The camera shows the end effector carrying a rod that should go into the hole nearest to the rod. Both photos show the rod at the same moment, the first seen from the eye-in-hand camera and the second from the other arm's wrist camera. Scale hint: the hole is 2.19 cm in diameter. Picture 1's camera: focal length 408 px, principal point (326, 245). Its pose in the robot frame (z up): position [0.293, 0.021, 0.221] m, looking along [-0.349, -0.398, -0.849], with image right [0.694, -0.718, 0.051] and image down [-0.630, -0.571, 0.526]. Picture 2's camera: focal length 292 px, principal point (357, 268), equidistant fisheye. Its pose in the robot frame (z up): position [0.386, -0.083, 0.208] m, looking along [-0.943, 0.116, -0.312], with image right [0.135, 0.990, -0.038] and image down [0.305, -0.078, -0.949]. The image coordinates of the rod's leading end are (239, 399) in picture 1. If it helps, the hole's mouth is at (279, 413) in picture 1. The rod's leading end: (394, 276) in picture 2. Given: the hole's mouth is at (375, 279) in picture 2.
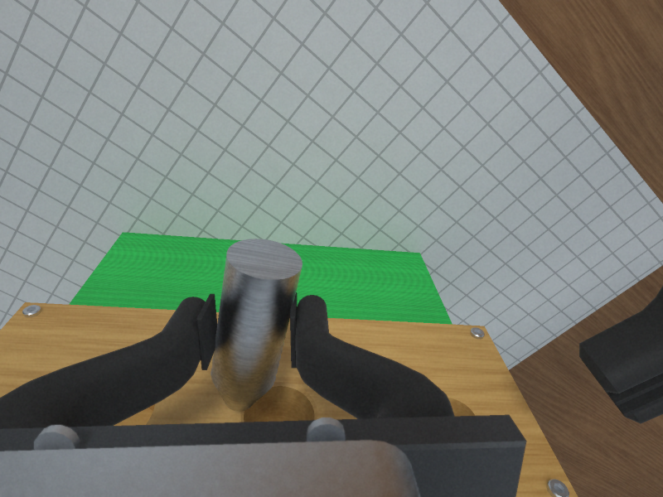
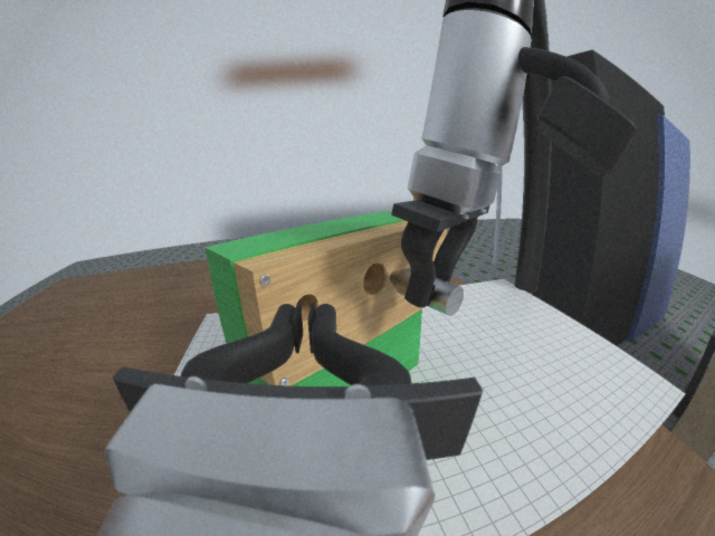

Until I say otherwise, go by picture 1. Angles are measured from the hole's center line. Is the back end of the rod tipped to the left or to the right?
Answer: right
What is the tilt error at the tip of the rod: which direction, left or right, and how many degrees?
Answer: Left, 7°
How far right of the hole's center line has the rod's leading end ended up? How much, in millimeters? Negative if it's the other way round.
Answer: -12.4
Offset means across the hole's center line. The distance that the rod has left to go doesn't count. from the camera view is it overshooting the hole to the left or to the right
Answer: to the left
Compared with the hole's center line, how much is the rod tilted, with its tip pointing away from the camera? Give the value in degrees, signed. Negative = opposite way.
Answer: -2
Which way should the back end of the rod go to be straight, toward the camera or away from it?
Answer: Toward the camera, by 2°.
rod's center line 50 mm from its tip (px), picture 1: (265, 258)
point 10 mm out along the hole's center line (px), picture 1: (281, 391)
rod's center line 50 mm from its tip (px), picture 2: (454, 301)
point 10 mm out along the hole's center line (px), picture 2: (387, 282)
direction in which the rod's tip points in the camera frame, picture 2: [-0.63, -0.27, 0.73]
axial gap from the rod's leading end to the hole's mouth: 5.9 mm
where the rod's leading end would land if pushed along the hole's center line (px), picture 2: (387, 274)
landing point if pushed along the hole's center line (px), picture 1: (239, 411)
